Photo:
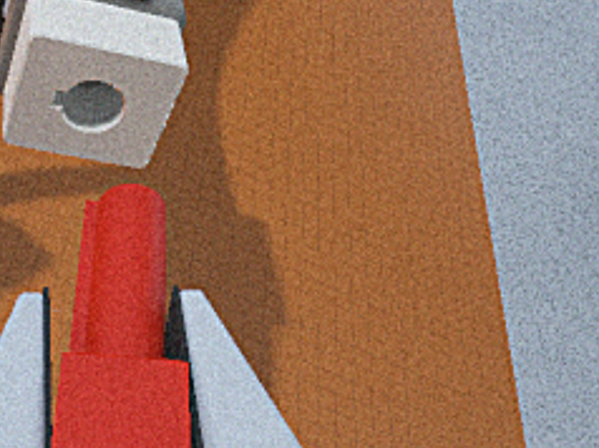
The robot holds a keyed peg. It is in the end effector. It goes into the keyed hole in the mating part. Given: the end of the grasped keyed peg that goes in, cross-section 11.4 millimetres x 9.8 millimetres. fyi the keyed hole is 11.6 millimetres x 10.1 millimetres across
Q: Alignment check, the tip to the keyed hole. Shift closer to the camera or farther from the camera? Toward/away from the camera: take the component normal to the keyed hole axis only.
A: farther
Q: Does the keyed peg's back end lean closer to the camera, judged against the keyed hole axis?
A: yes
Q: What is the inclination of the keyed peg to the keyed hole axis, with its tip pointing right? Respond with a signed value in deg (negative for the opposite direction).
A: 7
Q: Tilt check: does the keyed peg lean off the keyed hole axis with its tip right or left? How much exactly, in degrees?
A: right, 7°
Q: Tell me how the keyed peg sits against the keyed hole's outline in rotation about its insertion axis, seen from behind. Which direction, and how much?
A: Counterclockwise, 14 degrees
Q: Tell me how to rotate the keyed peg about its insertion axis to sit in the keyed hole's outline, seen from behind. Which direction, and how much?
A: Clockwise, 14 degrees
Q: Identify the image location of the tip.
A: [131, 210]
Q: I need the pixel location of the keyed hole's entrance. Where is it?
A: [92, 107]
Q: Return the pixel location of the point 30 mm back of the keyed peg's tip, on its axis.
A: [121, 386]
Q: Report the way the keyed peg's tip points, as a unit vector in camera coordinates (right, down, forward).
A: [0.06, -0.71, 0.71]
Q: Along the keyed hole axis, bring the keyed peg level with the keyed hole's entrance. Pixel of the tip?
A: [117, 86]
